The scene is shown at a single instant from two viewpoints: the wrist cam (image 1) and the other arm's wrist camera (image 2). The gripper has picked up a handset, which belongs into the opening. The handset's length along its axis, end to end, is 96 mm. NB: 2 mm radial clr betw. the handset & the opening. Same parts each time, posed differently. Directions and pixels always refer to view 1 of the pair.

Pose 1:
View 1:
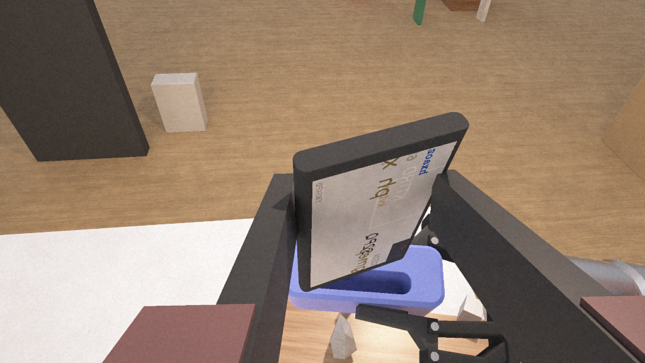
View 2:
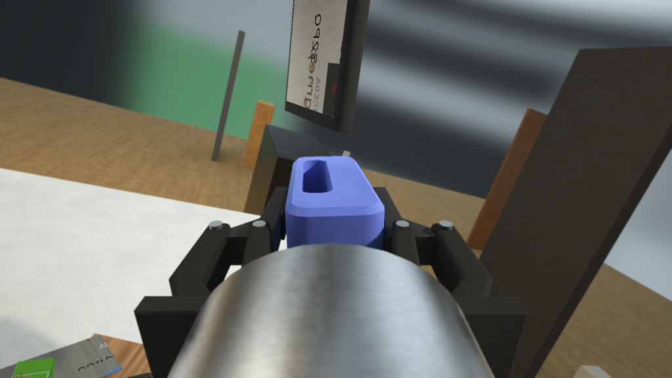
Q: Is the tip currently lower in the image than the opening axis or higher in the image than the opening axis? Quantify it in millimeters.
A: Higher, 0.1 mm

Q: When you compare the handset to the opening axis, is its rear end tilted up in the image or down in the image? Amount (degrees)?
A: Up, 7 degrees

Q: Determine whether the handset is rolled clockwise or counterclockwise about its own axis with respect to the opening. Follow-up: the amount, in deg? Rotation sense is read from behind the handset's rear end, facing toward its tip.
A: Counterclockwise, 25 degrees

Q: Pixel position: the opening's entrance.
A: [356, 279]

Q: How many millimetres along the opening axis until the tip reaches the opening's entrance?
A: 24.1 mm

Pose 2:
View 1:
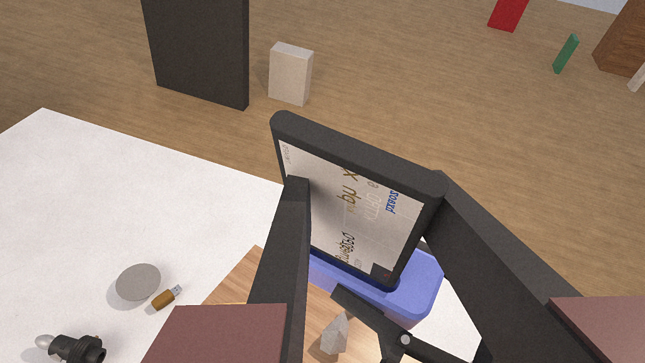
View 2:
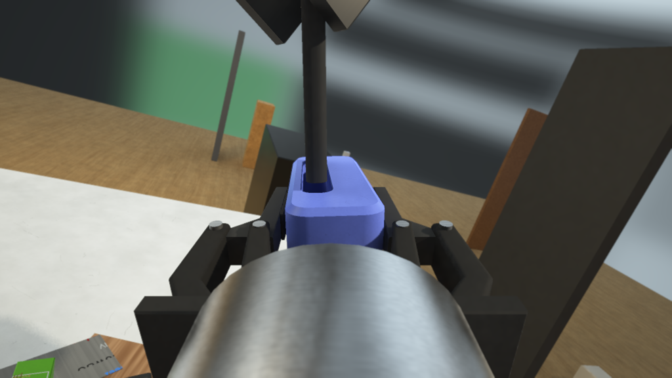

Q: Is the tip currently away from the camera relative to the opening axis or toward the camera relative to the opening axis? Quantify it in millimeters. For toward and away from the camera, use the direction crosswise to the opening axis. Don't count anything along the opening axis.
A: Toward, 0.2 mm

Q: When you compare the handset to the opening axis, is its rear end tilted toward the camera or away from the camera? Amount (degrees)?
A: 0 degrees

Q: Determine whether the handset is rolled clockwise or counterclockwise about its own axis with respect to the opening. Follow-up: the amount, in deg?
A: 0 degrees

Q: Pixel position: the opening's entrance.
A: [344, 257]

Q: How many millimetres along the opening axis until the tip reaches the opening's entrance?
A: 3.1 mm

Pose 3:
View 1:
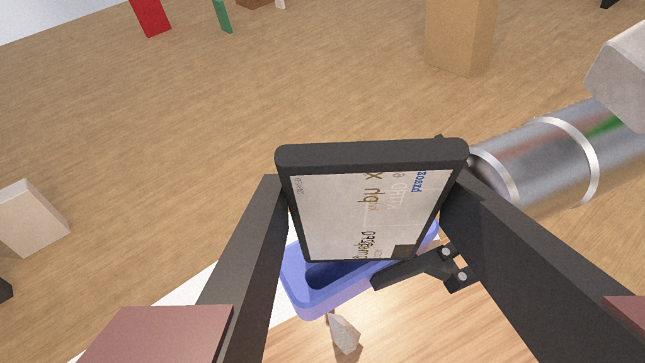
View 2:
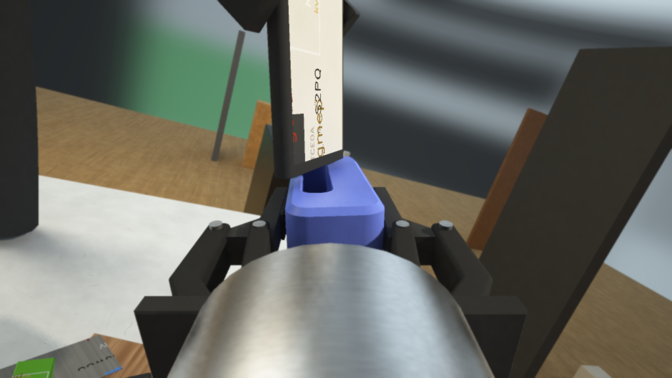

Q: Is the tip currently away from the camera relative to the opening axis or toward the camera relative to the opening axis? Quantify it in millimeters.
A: Toward, 0.9 mm

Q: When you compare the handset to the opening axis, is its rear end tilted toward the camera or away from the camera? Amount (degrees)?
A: Toward, 2 degrees

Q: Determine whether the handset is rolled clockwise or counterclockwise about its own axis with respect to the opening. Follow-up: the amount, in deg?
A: Clockwise, 28 degrees

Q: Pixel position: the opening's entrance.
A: [358, 254]

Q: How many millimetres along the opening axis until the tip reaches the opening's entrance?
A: 3.2 mm

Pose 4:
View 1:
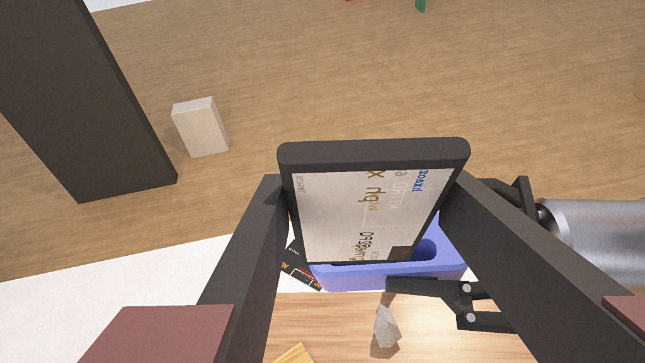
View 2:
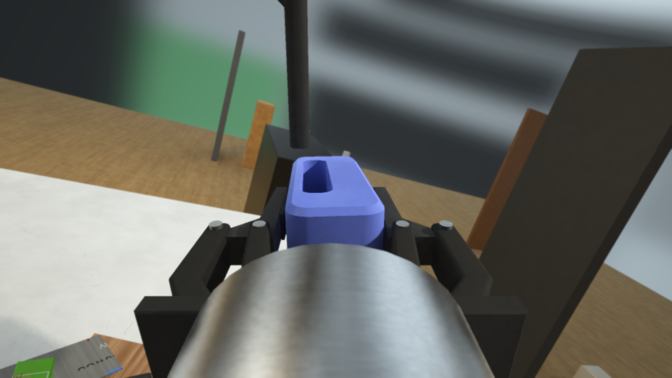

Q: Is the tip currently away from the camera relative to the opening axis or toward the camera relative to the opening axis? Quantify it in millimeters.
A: Toward, 5.6 mm

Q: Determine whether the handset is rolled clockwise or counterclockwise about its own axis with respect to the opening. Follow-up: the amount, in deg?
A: Counterclockwise, 1 degree

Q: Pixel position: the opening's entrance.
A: [380, 252]

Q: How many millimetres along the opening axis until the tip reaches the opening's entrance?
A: 18.1 mm

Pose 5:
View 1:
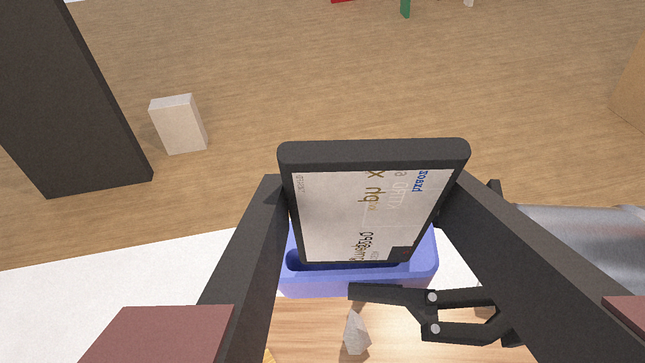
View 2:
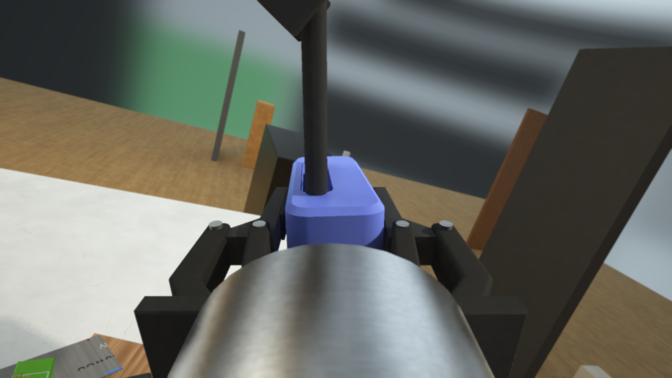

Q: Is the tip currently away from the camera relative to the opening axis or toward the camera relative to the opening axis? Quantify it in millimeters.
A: Toward, 0.8 mm

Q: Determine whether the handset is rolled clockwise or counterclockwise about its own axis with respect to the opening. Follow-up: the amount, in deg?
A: 0 degrees

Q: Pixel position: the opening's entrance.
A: [342, 257]

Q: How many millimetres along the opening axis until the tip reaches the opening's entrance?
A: 2.5 mm
